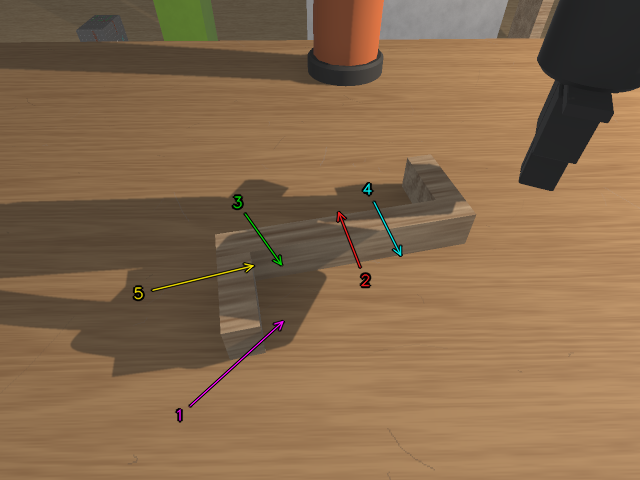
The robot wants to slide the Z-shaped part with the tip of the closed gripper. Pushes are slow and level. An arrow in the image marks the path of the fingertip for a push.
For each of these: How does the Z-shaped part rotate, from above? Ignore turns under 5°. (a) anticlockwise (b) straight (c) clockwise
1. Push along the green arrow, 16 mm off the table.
a
